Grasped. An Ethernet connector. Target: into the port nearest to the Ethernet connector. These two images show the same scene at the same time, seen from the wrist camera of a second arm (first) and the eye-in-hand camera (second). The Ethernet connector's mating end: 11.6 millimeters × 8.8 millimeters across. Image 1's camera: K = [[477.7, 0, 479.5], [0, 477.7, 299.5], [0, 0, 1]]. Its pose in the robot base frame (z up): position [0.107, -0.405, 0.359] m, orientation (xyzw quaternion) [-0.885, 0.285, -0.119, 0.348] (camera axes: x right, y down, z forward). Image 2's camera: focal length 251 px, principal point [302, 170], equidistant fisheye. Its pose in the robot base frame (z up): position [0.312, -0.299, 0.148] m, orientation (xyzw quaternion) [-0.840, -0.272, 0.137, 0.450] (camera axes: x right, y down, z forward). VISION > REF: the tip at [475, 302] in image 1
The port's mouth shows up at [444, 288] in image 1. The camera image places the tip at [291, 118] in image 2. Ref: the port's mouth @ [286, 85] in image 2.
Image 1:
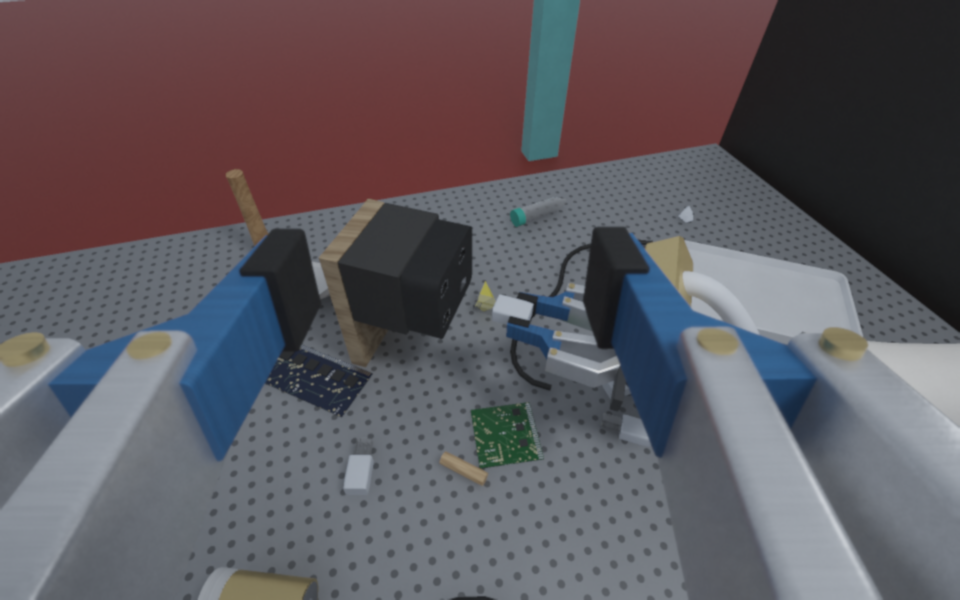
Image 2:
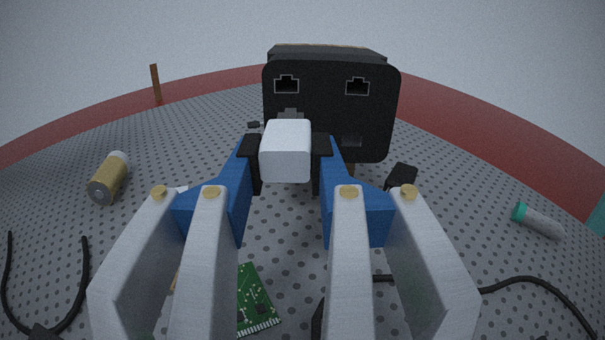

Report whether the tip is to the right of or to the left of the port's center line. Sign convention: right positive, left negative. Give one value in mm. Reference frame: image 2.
4.5

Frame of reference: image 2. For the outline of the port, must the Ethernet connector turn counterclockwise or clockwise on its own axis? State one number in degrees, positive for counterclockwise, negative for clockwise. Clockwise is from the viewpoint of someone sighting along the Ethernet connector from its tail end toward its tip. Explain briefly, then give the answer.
Across its tip, its midline runs from [278, 118] to [303, 118]
Matched to the port, that would run from [278, 118] to [303, 119]
So it's rolled about 1° counterclockwise
So: -1

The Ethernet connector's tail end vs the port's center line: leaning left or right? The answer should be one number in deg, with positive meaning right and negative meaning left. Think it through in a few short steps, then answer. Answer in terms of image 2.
Tip at [291, 118]
30 mm back along its center line: [286, 151]
If it were straight, that would be at [288, 151]
The difference has a component of 1.6 px left
At about 2.82 px/mm, that's 1.6 / 2.82 = 0.6 mm
Its tail end leans asin(0.6 / 30) = 1° that way, so its tip points right
So: -1

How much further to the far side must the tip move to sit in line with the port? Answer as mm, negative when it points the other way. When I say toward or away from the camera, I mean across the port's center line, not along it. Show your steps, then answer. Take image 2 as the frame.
Image 2: tip at [291, 118], port at [286, 85]
Image 1: tip at [475, 302], port at [444, 288]
Let g be the gap along the axis, d the offset away from image 2's camera, and s the offset to the right in image 2
s ≈ 4.5 mm
In image 2 it looks 14.5 mm out along the axis: 0.26 g + 0.96 d - 0.06 s = 14.5
In image 1 it looks 24.3 mm out along the axis: 0.96 g + 0.18 d + 0.21 s = 24.3
Solving: g = 22.6 mm, d = 9.3 mm
So: -9.3

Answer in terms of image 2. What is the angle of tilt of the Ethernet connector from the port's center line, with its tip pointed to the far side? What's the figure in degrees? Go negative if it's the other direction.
0
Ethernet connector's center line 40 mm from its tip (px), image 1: [528, 316]
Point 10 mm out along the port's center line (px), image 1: [457, 291]
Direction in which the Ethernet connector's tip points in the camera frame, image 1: [-0.94, -0.25, 0.21]
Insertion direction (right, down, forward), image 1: [-0.95, -0.23, 0.20]
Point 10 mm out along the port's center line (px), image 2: [285, 91]
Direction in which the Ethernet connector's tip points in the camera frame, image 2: [0.01, -0.56, 0.83]
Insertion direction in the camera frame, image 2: [-0.01, -0.56, 0.83]
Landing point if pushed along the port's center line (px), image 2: [292, 103]
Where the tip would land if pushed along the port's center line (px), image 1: [446, 295]

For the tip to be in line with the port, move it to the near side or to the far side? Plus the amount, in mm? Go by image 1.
Near side, 9.4 mm

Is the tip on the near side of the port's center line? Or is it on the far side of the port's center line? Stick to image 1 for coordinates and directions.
Far side
